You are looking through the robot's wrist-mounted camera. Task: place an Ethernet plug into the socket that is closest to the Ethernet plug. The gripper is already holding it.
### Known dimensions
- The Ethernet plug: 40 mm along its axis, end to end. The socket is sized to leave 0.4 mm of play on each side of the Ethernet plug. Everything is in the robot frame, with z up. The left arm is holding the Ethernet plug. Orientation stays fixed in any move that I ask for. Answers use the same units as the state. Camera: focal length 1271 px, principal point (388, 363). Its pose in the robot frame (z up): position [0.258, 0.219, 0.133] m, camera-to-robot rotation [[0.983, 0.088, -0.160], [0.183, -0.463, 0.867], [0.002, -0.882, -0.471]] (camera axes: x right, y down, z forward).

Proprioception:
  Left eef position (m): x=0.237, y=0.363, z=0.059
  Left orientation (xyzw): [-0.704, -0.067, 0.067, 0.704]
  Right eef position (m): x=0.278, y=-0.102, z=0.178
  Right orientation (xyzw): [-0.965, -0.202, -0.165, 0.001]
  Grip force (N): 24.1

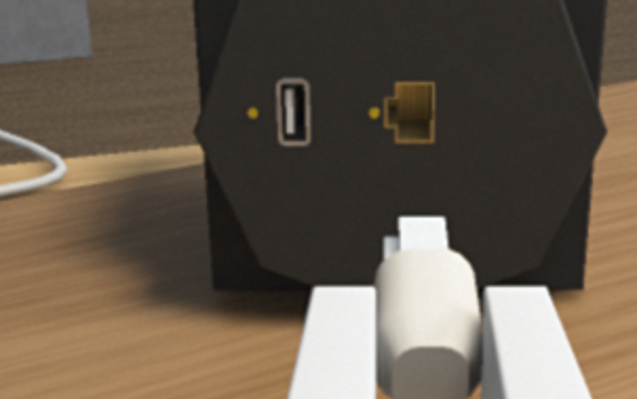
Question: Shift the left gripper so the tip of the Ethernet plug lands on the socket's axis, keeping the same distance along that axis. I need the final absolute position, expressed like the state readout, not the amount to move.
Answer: x=0.238, y=0.363, z=0.054
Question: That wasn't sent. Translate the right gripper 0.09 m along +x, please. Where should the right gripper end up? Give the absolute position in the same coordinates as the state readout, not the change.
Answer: x=0.368, y=-0.102, z=0.178
